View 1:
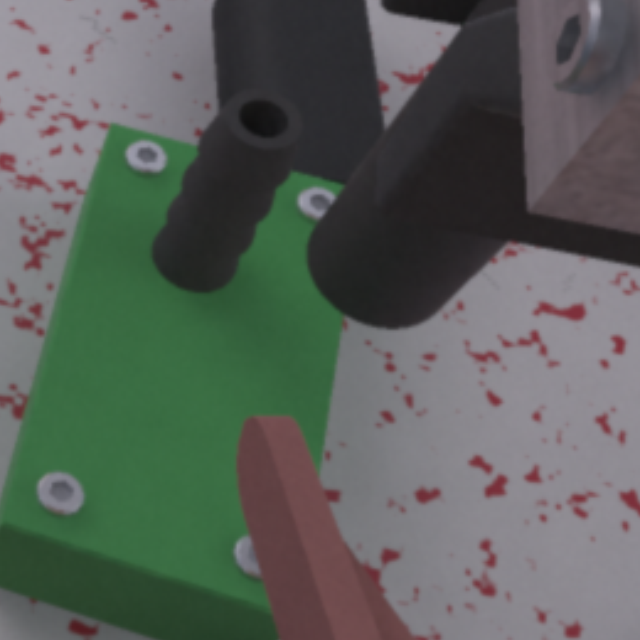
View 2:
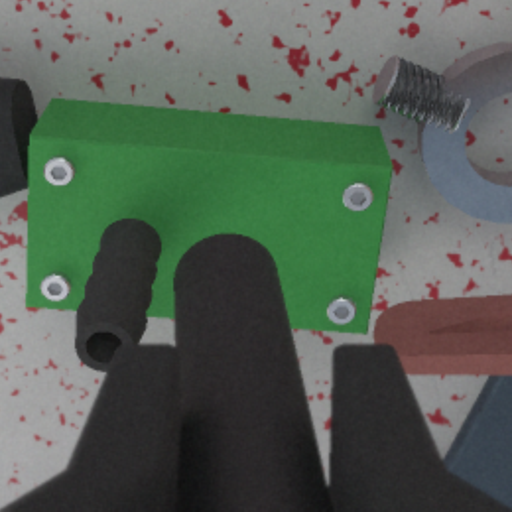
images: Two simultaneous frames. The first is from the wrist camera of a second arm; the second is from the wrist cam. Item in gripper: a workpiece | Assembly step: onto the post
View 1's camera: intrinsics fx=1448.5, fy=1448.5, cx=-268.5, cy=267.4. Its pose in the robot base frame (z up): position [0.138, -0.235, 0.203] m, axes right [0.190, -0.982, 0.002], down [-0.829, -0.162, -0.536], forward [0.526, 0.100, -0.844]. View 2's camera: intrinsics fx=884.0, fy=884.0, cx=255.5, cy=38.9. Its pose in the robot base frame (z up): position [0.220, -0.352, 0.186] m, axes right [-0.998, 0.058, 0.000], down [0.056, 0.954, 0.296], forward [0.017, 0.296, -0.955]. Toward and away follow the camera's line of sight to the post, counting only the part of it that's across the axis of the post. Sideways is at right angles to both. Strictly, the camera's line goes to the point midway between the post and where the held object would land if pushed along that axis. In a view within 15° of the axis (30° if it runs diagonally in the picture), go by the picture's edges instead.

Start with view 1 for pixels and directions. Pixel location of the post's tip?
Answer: [263, 118]

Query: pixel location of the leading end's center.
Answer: [377, 266]

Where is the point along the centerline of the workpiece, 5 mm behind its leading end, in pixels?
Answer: [396, 243]

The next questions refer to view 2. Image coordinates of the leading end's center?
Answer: [225, 279]

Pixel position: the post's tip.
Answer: [104, 347]

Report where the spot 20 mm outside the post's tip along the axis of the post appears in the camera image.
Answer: [77, 450]

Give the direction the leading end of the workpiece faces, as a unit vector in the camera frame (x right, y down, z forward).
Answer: [-0.10, -0.28, 0.95]

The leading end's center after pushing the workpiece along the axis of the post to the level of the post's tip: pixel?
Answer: [226, 274]

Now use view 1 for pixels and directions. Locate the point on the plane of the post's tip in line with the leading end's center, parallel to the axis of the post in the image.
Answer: [372, 272]

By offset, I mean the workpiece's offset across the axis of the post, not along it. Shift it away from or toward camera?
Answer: Away

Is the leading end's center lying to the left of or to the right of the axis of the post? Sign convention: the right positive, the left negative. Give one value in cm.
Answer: 1.75

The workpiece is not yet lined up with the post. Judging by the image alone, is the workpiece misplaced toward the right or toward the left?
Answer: Toward the right

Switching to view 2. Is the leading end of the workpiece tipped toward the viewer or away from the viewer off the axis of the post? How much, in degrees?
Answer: away, 2°

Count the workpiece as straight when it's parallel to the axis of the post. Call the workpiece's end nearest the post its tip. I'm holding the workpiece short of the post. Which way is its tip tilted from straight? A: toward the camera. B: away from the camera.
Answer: B
